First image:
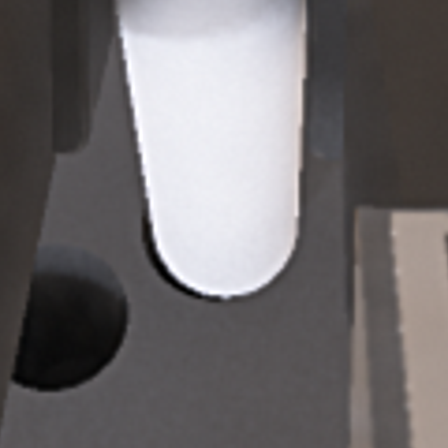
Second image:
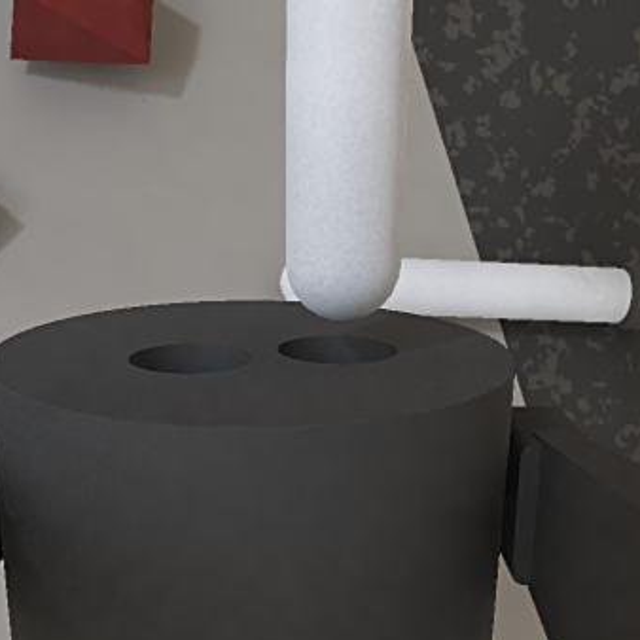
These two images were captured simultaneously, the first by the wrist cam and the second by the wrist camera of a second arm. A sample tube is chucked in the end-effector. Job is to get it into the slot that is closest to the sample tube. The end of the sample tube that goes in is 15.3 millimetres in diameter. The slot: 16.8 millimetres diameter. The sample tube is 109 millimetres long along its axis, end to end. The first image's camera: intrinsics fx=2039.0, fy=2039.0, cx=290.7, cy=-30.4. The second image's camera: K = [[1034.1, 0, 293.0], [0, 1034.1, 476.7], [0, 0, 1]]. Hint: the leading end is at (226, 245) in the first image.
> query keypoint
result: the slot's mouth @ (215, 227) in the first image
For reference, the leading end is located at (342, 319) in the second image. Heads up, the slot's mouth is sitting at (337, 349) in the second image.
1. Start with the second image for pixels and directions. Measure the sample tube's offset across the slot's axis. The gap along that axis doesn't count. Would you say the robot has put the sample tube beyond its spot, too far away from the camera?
No
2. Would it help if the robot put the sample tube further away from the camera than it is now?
Yes
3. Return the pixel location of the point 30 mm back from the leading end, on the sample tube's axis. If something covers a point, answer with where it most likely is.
(347, 79)
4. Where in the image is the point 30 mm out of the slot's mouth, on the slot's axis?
(342, 121)
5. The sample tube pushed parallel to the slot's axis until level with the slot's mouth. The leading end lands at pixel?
(341, 355)
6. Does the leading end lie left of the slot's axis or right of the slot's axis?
Right
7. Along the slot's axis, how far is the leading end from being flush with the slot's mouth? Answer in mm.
5.1 mm
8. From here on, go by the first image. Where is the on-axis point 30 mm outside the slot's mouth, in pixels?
(209, 133)
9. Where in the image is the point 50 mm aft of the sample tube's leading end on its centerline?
(216, 69)
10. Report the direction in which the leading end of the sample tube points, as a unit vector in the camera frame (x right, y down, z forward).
[-0.01, 0.43, 0.90]
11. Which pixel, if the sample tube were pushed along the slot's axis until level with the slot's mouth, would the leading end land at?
(227, 258)
